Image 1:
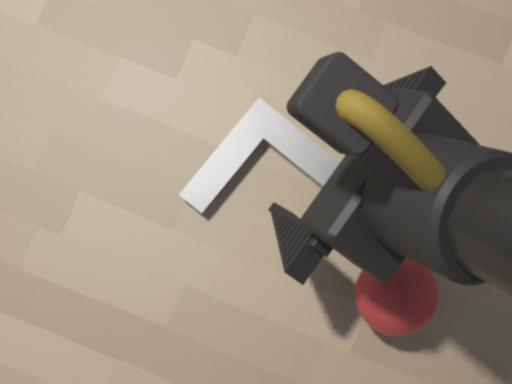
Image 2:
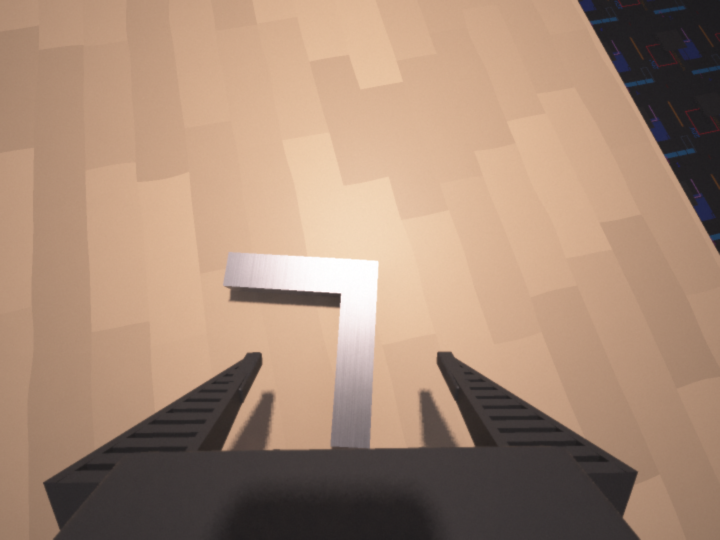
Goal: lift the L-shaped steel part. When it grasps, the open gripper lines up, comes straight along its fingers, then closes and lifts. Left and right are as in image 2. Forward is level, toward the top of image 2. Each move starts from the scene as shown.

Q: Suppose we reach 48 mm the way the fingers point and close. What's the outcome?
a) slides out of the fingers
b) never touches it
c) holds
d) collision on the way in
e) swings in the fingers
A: c

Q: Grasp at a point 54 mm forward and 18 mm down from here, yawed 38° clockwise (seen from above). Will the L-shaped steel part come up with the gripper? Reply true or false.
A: false

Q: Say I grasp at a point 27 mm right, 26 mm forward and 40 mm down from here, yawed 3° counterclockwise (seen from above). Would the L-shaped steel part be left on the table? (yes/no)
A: no
